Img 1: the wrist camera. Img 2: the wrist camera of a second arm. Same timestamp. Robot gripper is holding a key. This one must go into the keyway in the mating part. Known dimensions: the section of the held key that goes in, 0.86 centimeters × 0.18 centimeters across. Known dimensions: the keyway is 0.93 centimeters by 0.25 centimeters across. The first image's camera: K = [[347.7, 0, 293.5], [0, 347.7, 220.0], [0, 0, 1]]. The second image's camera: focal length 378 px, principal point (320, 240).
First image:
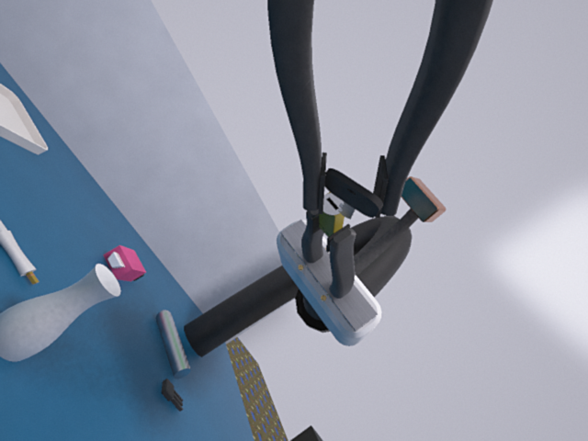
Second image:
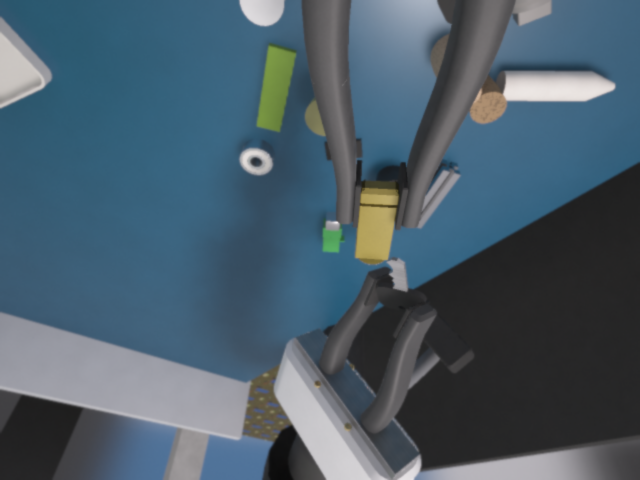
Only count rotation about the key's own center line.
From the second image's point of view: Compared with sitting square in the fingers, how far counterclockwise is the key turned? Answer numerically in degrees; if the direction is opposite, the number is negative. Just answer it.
31.2

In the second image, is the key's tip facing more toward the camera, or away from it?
Toward

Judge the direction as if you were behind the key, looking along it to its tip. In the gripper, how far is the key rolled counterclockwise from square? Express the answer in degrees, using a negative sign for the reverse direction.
-31.2

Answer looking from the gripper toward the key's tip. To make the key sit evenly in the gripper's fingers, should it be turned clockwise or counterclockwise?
Counterclockwise
